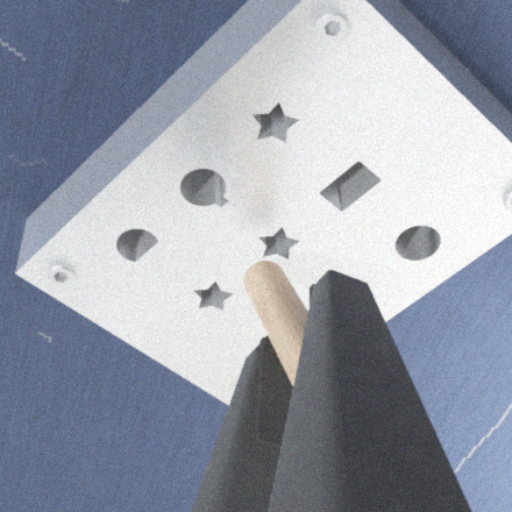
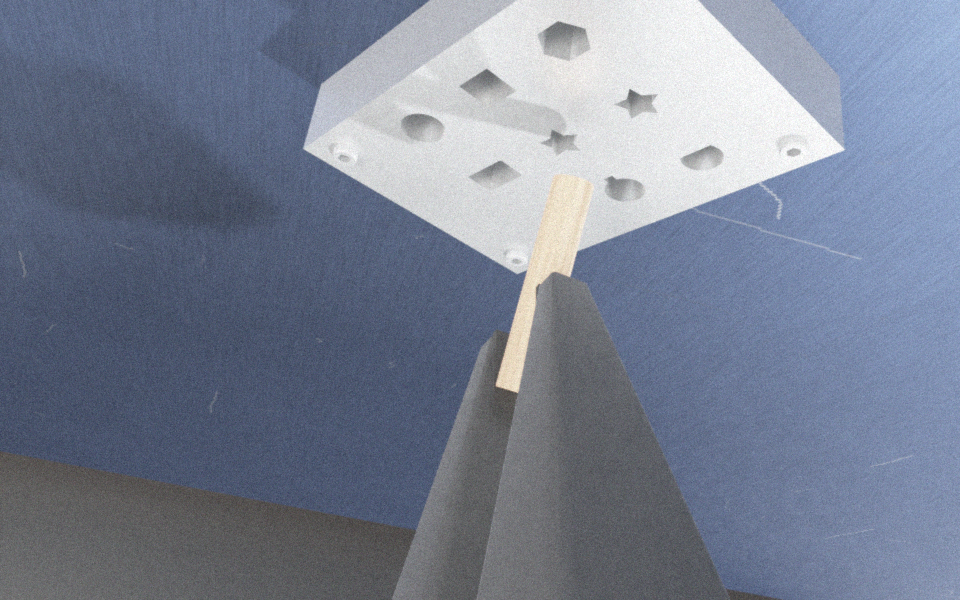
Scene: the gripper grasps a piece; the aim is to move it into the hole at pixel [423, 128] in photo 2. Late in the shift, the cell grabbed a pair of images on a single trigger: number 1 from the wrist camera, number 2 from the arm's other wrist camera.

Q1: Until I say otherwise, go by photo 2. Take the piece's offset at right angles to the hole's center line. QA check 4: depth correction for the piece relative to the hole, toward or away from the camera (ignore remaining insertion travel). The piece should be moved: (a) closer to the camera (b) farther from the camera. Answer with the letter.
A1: b
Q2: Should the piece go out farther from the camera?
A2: Yes
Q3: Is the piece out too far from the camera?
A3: No
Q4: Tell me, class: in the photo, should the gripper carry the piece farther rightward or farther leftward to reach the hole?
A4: It should carry it farther leftward.
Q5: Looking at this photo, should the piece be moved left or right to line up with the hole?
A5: It should be moved left.
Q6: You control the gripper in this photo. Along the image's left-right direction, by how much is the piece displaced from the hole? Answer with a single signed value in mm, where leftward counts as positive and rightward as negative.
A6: -25.7 mm
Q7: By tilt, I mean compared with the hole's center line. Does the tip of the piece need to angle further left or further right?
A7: Further left
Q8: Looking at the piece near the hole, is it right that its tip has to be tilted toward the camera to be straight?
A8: No
